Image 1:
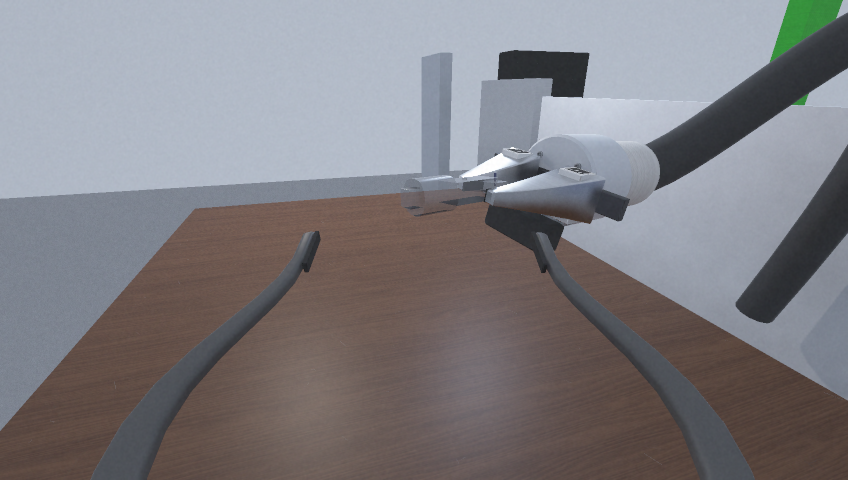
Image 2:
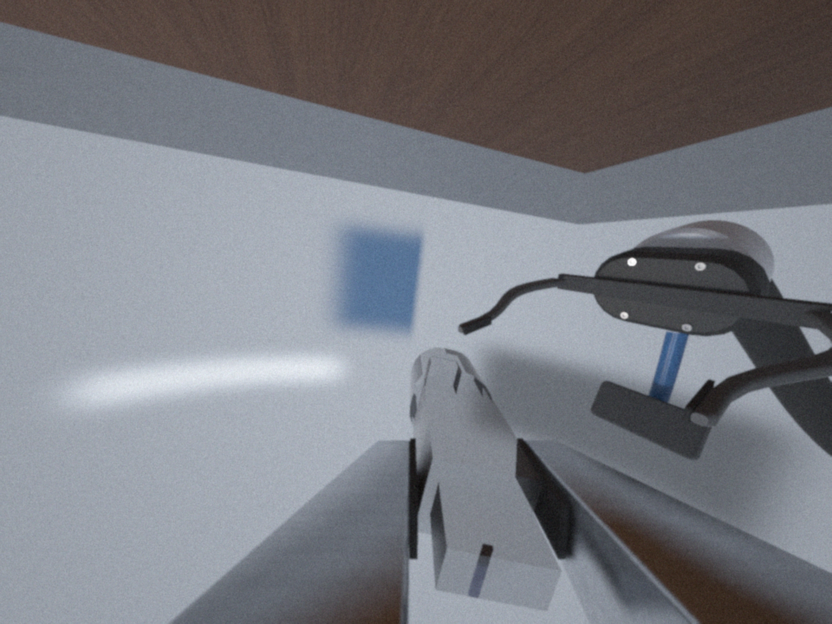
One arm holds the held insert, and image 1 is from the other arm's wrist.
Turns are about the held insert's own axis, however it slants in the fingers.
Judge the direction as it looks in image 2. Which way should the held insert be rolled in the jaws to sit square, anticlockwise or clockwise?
Anticlockwise

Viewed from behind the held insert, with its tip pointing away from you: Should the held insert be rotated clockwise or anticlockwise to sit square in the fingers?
Anticlockwise

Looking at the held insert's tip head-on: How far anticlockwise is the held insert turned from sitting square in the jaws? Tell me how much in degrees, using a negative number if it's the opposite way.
12.6

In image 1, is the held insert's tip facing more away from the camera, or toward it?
Toward
